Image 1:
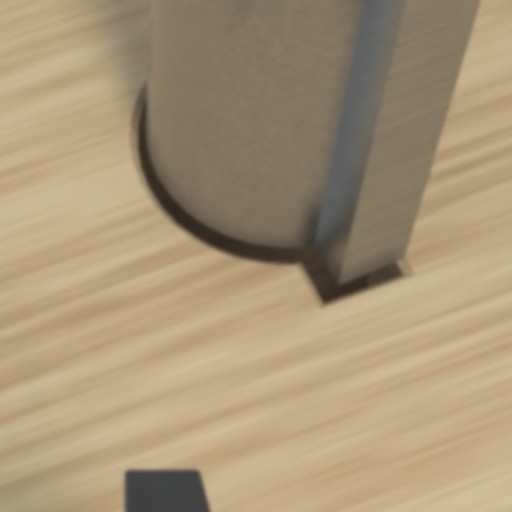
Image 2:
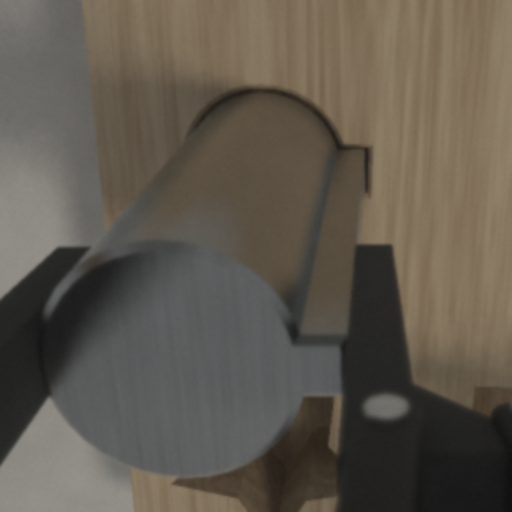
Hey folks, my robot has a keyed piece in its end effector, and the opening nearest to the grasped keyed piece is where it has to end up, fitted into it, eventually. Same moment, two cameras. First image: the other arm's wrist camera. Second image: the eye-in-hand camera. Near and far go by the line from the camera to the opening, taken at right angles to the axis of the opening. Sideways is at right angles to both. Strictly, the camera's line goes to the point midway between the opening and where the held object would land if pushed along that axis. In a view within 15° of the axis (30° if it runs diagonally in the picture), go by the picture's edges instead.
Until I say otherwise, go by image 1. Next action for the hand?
Roll the keyed piece 2 degrees clockwise, as seen from its back end. Then push it straight in.
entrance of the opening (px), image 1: x=281, y=135
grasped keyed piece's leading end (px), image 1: x=283, y=135
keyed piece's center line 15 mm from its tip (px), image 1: x=295, y=62
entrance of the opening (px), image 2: x=264, y=168
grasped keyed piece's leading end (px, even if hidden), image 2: x=265, y=168
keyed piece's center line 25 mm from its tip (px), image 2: x=250, y=199
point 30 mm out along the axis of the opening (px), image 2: x=246, y=207
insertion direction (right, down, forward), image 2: [0.03, -0.40, 0.91]
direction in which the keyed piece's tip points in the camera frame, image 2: [0.03, -0.40, 0.91]
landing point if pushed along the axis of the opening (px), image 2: x=265, y=168
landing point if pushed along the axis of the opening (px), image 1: x=283, y=136
